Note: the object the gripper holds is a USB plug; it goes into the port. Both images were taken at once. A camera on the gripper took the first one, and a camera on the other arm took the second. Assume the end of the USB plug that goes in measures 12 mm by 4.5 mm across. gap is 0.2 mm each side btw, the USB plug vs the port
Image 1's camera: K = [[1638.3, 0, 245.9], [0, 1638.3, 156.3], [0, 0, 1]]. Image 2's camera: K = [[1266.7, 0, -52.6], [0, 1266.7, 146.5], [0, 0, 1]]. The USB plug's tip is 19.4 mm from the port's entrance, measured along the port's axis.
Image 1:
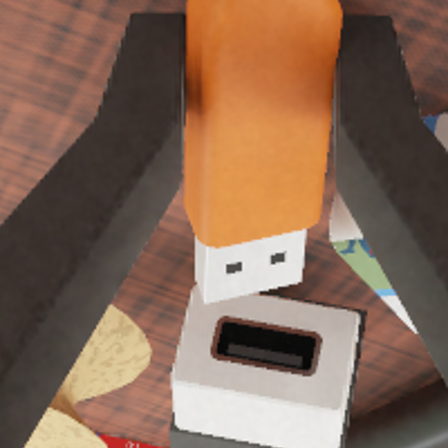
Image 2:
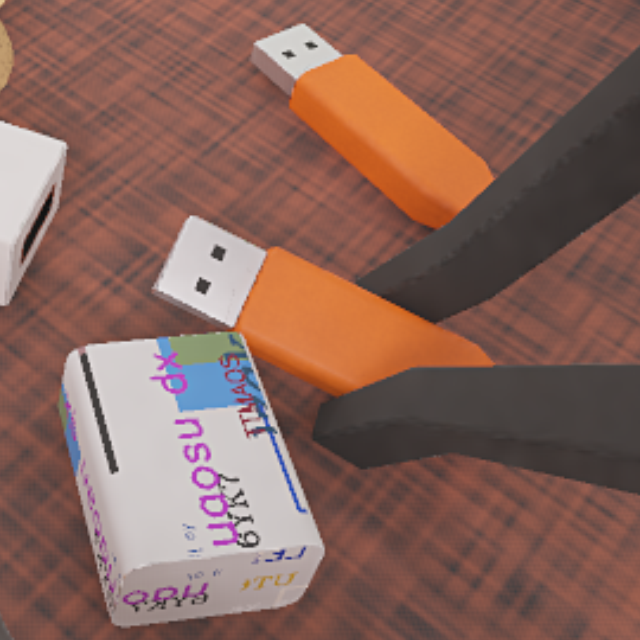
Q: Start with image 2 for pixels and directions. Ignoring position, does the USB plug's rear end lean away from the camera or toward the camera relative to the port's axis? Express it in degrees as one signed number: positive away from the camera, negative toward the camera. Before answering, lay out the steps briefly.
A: If it were straight, the USB plug would be seen about 86° from end-on
It's seen about 95° from end-on
Its rear end leans 95 - 86 = 9° away from the camera, so its leading end points toward the camera
=> 9
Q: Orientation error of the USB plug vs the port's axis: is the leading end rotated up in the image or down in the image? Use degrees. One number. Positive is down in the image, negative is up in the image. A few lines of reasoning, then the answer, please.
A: Leading end at [170, 253]
30 mm back along its center line: [365, 351]
If it were straight, that would be at [382, 326]
The difference has a component of 28.8 px down in the image
At about 7.26 px/mm, that's 28.8 / 7.26 = 4.0 mm
Its rear end leans asin(4.0 / 30) = 8° that way, so its leading end points up in the image
=> -8
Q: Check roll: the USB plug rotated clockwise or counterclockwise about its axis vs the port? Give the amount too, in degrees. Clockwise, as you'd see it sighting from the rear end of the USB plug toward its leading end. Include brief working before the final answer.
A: Across its leading end, its midline runs from [153, 291] to [188, 216]
Matched to the port, that would run from [158, 283] to [182, 225]
So it's rolled about 29° counterclockwise
=> 29 deg counterclockwise
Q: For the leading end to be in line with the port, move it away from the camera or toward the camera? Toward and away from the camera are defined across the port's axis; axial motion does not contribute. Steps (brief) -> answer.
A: Image 2: leading end at [170, 253], port at [37, 224]
Image 1: leading end at [248, 279], port at [266, 345]
Let g be the gap along the axis, d the offset away from image 2's camera, and s the offset downward in image 2
s ≈ -2.3 mm
In image 2 it looks 19.2 mm out along the axis: 0.98 g + 0.17 d = 19.2
In image 1 it looks 7.7 mm out along the axis: 0.42 g + 0.77 d + 0.47 s = 7.7
Solving: g = 19.5 mm, d = 0.8 mm
=> toward
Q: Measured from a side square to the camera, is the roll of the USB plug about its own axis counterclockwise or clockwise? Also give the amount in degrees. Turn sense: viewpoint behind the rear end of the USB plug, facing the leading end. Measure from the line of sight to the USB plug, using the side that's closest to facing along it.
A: 13 deg clockwise
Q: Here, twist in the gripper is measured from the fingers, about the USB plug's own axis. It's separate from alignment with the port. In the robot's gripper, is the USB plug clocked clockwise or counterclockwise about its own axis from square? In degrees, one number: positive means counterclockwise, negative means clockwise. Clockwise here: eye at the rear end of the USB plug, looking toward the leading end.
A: 19
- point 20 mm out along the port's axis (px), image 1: [268, 273]
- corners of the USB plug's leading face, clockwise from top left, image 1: [193, 276], [290, 254], [302, 282], [204, 305]
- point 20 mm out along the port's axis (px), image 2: [169, 270]
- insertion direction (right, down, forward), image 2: [-0.92, -0.31, 0.26]
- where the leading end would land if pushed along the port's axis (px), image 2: [43, 209]
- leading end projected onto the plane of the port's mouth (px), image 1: [247, 349]
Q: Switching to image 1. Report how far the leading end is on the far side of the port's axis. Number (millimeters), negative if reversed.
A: -0.6
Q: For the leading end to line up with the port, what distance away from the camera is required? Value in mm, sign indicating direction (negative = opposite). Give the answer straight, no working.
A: 0.6
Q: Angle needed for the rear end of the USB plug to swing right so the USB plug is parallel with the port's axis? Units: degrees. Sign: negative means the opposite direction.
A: -2
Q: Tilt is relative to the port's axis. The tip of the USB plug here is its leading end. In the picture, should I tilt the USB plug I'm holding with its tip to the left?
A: No
